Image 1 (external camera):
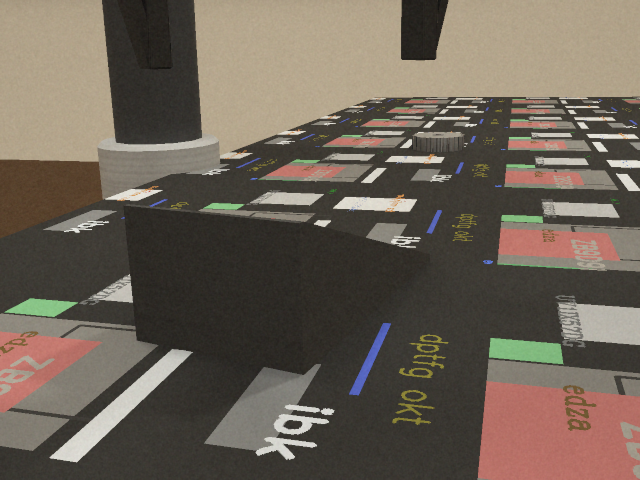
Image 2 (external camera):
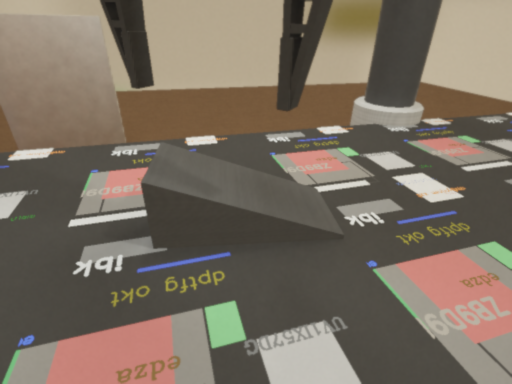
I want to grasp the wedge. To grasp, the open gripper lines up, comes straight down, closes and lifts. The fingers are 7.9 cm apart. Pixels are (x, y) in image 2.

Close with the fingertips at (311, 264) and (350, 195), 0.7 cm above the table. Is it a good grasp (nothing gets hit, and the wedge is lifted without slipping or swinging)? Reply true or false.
false
